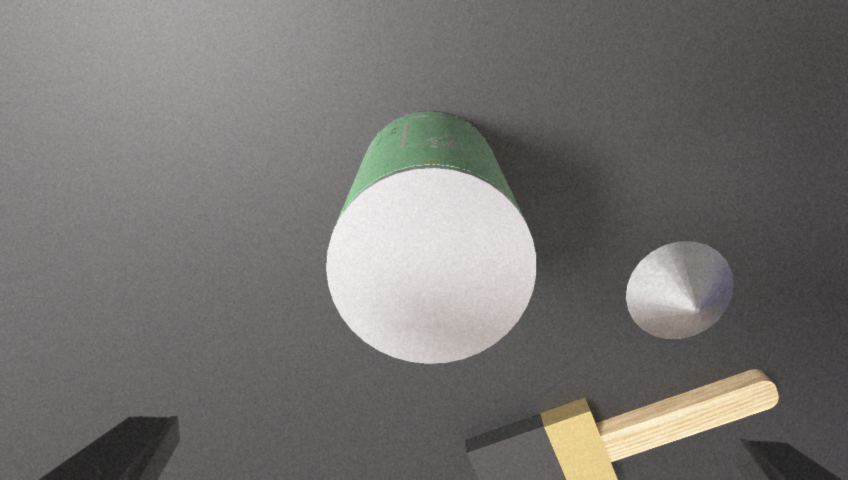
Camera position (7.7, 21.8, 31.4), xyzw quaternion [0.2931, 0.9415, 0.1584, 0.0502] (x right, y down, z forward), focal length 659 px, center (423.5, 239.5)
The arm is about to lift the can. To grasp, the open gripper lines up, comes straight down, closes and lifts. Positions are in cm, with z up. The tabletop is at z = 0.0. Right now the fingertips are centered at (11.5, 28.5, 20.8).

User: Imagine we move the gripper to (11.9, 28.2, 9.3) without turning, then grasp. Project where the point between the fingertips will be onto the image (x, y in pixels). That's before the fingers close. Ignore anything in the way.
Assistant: (428, 239)

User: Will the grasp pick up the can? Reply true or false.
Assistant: true
